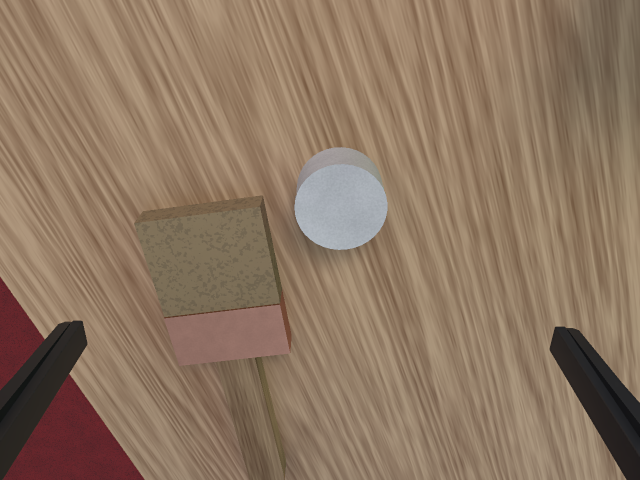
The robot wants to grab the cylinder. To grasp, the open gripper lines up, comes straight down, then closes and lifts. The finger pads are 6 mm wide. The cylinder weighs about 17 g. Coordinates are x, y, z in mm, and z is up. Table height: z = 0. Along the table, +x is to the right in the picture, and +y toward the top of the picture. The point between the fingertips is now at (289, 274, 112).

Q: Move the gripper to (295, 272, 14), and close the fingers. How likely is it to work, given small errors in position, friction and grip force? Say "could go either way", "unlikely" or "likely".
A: likely
